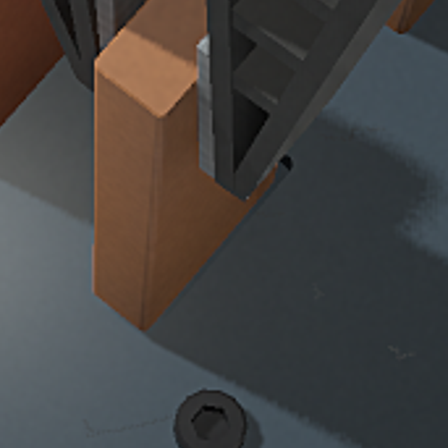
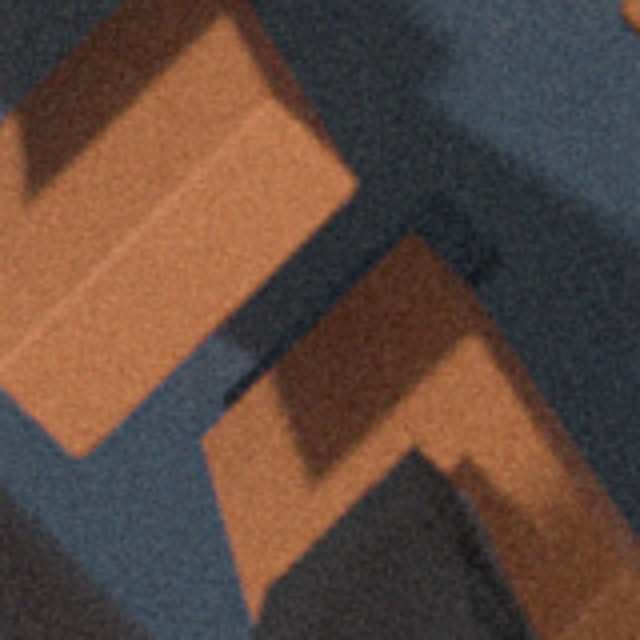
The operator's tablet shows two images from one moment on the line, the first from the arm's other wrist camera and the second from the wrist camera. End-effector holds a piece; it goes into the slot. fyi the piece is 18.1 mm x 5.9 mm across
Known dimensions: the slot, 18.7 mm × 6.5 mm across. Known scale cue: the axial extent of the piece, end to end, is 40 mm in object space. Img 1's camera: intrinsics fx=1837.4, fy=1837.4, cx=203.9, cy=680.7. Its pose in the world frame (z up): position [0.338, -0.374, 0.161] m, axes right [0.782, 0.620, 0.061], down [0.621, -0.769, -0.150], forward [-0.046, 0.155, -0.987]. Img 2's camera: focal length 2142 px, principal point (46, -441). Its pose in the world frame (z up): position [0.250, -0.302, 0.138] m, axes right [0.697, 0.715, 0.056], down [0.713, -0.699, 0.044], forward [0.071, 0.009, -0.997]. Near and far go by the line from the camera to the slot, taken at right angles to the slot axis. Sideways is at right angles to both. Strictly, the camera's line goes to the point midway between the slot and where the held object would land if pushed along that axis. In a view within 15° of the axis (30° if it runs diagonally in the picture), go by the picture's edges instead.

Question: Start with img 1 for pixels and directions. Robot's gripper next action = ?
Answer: Move the piece 1 mm right and 2 mm to the far side. Then push it straight in.
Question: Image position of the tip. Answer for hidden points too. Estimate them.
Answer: (184, 234)
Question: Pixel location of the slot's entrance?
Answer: (200, 218)
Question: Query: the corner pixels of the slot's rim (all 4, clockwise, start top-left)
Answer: (238, 117), (297, 162), (162, 322), (102, 275)
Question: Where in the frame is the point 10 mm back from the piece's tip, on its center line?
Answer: (190, 185)
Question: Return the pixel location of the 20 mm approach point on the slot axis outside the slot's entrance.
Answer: (216, 112)
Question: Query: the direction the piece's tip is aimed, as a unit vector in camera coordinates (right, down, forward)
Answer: [-0.06, 0.15, 0.99]
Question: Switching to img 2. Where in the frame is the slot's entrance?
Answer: (362, 329)
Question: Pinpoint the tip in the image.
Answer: (338, 368)
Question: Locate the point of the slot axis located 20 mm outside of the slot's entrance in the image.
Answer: (441, 486)
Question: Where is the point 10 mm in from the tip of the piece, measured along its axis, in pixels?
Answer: (373, 444)
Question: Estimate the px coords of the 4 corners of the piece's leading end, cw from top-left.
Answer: (198, 440), (412, 229), (478, 296), (265, 507)
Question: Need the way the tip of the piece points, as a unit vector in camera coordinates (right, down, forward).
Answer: [-0.06, -0.04, 1.00]
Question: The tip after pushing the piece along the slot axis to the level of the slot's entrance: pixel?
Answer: (334, 359)
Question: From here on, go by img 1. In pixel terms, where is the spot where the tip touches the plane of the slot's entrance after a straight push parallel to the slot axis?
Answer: (183, 240)
